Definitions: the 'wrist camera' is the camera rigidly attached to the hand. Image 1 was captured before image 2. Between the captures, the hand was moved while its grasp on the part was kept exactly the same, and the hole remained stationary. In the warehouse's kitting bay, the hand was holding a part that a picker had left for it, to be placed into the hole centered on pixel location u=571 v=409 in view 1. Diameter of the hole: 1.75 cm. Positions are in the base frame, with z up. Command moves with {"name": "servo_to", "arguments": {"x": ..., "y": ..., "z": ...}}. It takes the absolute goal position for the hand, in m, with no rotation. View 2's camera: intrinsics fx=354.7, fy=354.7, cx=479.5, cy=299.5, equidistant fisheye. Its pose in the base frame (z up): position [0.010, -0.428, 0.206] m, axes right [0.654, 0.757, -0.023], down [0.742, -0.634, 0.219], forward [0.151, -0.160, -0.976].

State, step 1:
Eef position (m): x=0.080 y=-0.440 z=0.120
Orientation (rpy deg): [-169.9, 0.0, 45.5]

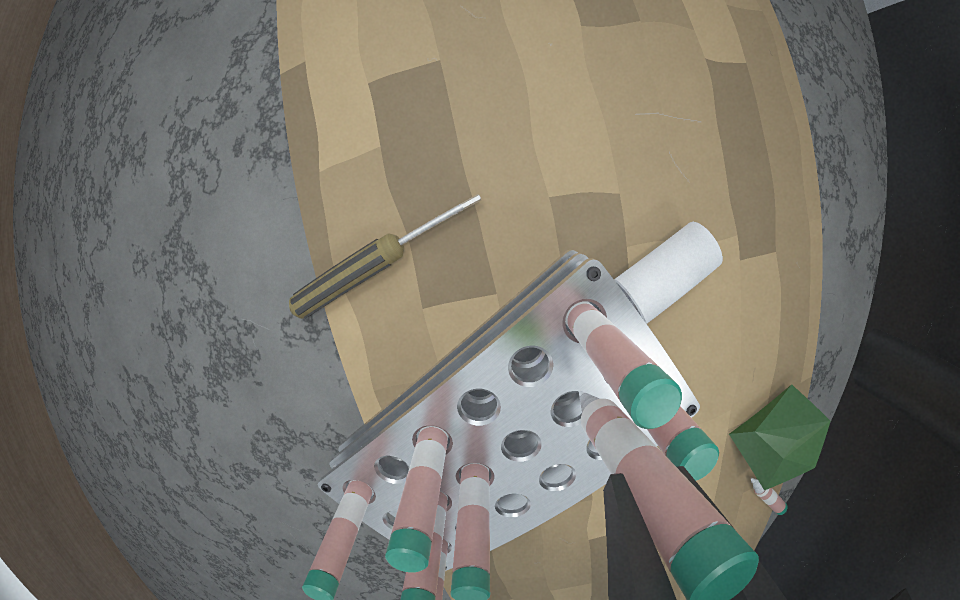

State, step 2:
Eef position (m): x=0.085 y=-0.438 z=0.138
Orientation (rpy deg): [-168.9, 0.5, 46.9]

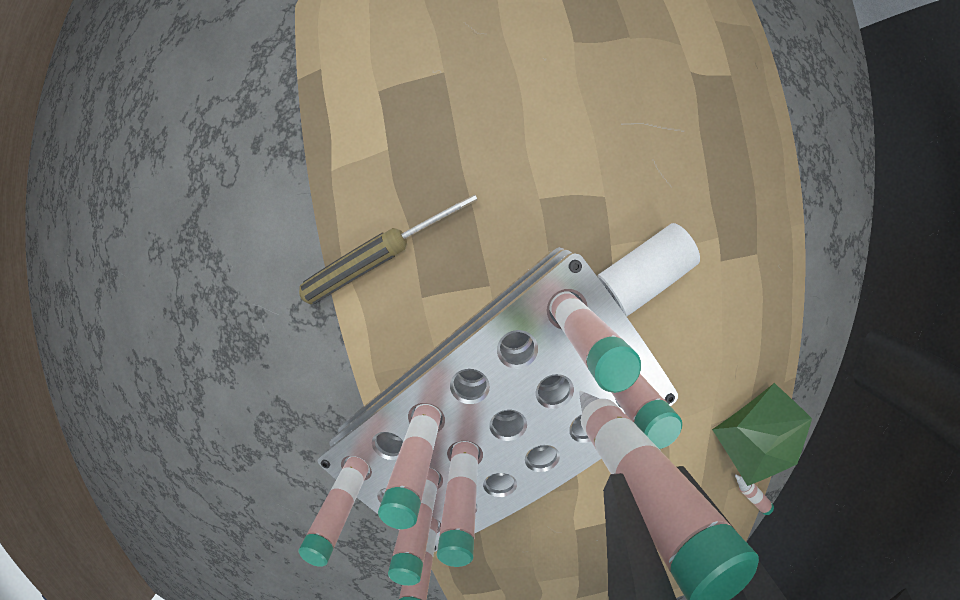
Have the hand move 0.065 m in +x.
{"name": "servo_to", "arguments": {"x": 0.150, "y": -0.438, "z": 0.138}}
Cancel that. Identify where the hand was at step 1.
x=0.080 y=-0.440 z=0.120
